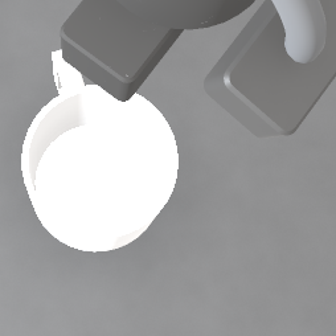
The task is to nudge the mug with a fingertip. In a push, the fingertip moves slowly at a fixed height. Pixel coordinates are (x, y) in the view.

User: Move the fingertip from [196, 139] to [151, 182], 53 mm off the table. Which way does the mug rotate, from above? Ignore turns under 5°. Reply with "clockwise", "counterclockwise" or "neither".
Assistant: clockwise
